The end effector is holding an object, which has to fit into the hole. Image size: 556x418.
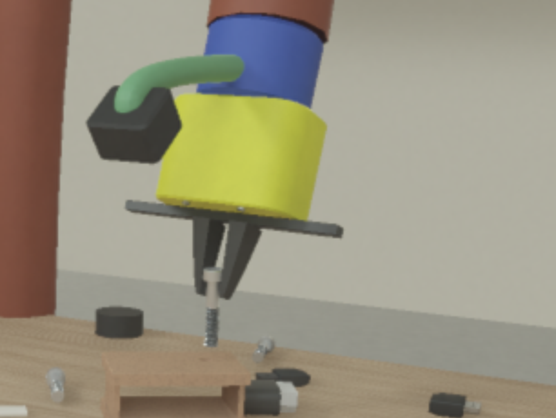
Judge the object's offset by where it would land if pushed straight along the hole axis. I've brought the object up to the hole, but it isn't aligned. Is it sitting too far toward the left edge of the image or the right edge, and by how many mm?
The right edge, 2 mm
